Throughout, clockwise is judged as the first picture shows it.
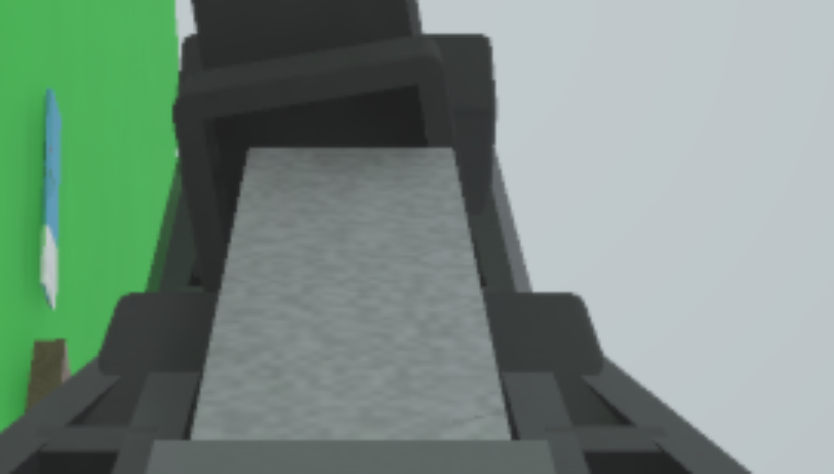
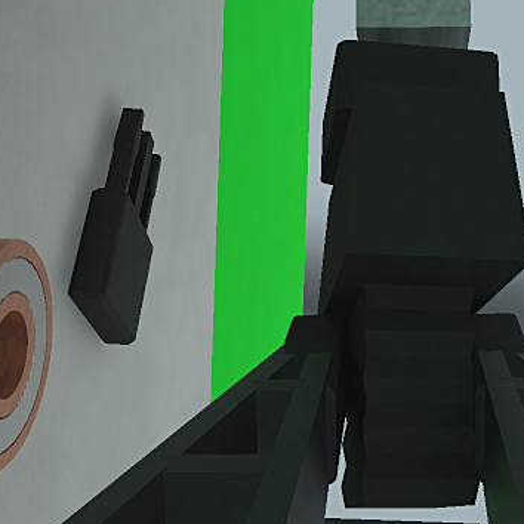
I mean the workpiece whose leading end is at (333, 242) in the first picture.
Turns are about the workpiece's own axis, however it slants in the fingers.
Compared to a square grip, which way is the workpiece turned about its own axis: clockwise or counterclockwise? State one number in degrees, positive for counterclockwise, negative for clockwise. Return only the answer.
9
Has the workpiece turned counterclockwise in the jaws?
yes
